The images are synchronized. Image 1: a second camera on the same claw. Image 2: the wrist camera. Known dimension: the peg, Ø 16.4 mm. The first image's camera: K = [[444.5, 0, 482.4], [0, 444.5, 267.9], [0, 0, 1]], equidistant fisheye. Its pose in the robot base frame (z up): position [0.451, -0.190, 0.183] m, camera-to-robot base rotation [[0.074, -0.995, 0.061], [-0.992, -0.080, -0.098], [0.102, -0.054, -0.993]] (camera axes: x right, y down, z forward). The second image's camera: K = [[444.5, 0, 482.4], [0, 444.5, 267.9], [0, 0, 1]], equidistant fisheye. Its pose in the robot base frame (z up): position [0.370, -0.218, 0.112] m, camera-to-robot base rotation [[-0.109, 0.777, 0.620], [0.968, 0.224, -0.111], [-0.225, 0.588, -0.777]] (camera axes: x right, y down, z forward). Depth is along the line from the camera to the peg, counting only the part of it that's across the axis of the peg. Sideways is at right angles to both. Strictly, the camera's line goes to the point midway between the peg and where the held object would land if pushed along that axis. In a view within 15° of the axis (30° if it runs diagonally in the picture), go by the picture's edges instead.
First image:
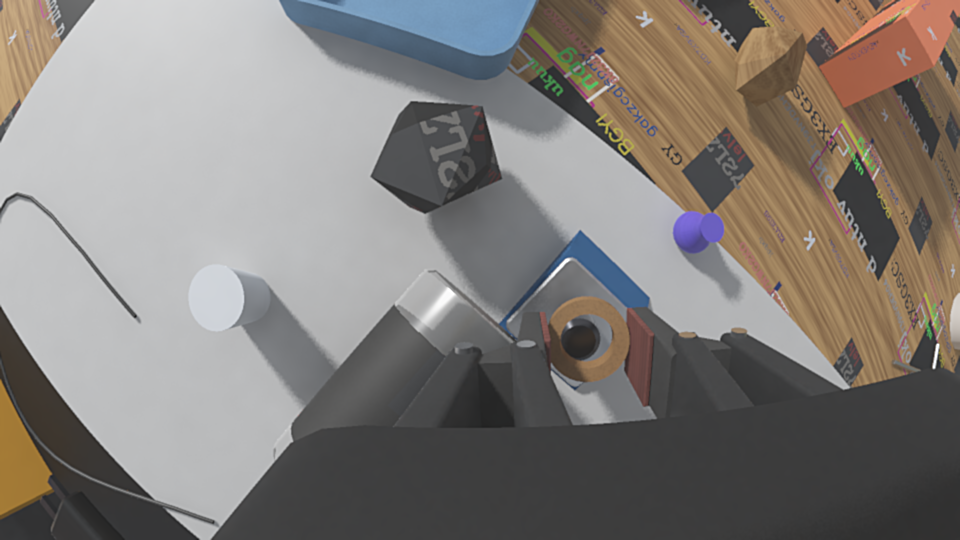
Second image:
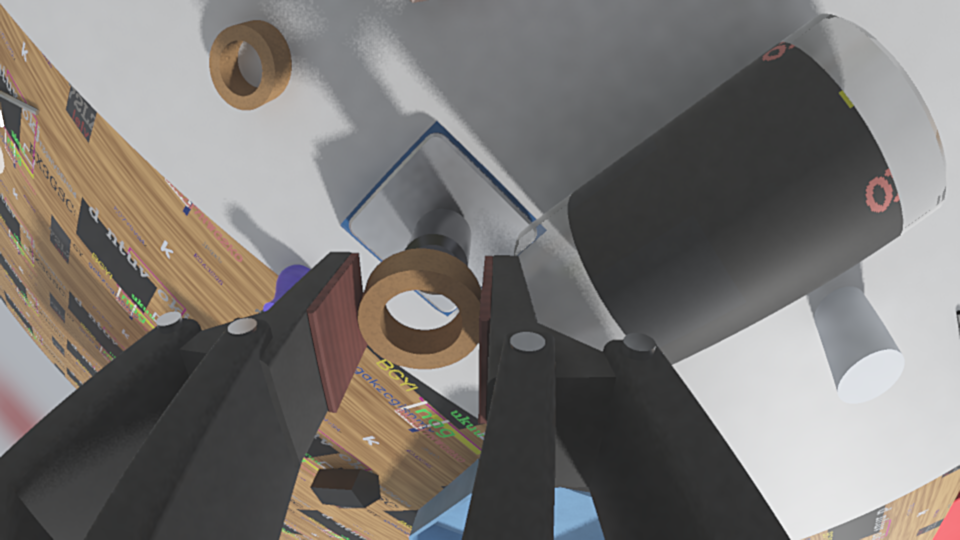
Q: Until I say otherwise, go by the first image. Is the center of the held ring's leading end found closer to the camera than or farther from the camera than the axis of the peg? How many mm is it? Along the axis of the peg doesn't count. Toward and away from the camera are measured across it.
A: Closer, 3.6 mm
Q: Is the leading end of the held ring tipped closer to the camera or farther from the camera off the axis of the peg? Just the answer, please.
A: Farther
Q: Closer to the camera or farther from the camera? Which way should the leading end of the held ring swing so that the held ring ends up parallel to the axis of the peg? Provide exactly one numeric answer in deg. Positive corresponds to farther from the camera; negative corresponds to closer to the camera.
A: -8
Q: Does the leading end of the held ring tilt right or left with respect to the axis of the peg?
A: Right
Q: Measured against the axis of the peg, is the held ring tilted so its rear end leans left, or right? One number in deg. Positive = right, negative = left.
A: -2
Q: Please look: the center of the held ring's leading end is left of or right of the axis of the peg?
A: Right
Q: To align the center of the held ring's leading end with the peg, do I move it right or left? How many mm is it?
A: Left, 3.1 mm
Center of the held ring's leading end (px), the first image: (586, 336)
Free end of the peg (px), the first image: (578, 341)
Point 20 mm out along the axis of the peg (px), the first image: (585, 362)
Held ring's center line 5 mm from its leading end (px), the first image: (586, 339)
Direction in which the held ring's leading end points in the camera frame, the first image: [0.18, -0.05, 0.98]
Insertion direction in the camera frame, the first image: [0.09, -0.16, 0.98]
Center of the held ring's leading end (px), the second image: (423, 299)
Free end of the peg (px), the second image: (433, 268)
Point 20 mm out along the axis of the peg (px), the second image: (421, 311)
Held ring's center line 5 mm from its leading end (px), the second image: (422, 313)
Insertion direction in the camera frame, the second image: [0.02, -0.42, 0.91]
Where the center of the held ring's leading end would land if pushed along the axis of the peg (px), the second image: (427, 285)
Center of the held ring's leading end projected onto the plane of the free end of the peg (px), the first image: (583, 329)
